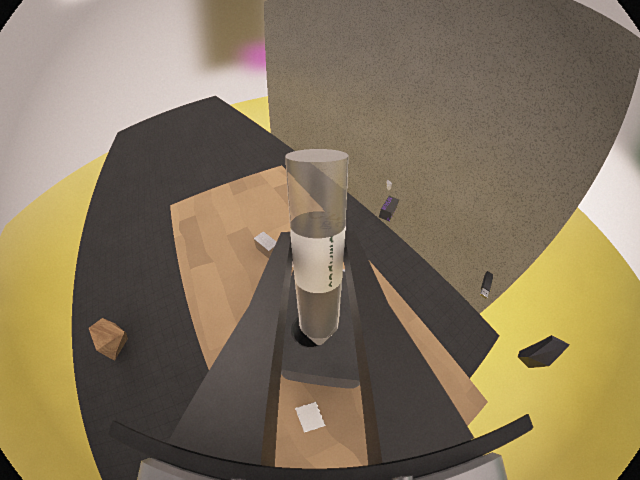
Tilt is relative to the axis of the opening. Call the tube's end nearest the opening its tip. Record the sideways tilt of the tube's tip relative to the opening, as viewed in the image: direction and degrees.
Right, 2°
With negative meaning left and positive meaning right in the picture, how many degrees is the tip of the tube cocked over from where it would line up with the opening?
2°
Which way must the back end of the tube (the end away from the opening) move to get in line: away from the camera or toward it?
Toward it
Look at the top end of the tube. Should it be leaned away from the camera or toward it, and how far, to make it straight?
Toward the camera, 16 degrees
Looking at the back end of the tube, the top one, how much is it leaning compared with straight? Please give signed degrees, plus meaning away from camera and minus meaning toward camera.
+16°
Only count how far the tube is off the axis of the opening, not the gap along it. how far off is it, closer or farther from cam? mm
closer, 12.6 mm
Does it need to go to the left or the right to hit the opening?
left
